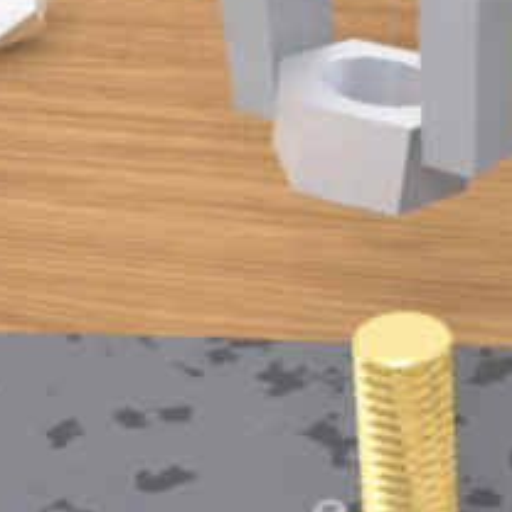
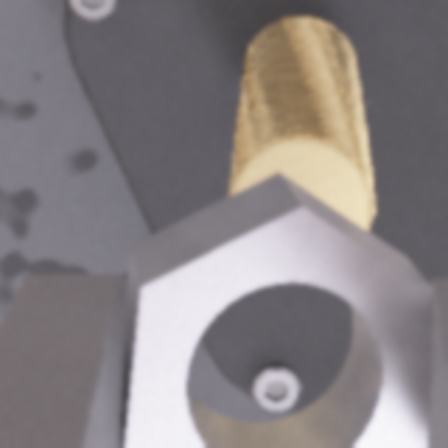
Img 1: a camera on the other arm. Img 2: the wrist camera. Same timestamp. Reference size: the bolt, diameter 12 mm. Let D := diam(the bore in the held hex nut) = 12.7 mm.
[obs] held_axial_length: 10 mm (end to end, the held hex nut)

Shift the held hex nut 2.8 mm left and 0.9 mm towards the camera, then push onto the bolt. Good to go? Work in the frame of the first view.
No. That move goes the wrong way. Tilt the held hex nut's tail end 10° left, pivoting on its leading end. Move the held hex nut 2.8 mm right and 0.9 mm towards the camera. Then guide it straight on.
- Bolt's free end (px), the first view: (401, 336)
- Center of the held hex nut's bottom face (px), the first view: (368, 168)
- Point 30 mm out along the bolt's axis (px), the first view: (390, 93)
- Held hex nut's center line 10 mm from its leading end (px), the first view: (380, 83)
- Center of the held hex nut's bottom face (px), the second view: (263, 330)
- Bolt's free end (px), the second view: (301, 209)
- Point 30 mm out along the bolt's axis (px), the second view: (303, 372)
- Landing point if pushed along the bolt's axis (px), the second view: (267, 222)
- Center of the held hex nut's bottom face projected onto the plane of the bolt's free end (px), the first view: (377, 333)
